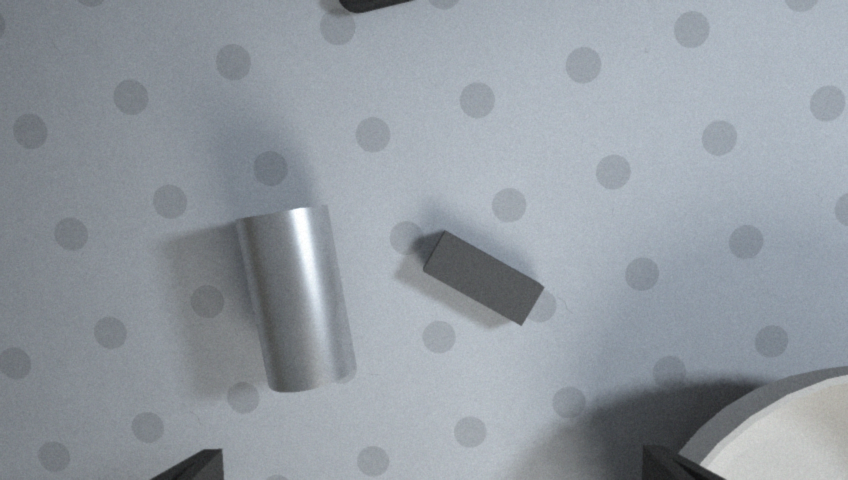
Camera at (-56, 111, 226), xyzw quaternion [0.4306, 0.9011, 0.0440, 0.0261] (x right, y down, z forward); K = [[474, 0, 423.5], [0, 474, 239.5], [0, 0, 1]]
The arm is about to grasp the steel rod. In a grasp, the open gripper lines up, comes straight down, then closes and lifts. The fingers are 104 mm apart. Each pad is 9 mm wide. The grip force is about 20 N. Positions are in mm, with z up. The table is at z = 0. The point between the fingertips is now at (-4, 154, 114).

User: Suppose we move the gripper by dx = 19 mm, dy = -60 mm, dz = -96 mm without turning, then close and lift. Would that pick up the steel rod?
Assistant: Yes

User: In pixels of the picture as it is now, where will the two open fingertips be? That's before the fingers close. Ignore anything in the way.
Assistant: (182, 294) and (415, 291)

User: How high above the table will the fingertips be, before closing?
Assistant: 19 mm
